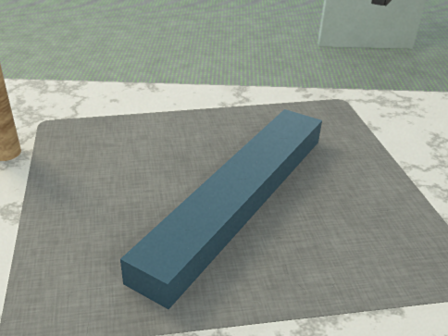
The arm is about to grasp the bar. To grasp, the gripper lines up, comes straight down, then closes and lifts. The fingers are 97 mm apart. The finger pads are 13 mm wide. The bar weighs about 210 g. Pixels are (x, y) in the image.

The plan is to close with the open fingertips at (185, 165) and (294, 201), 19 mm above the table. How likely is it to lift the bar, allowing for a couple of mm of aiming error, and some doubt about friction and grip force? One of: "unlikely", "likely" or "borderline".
likely
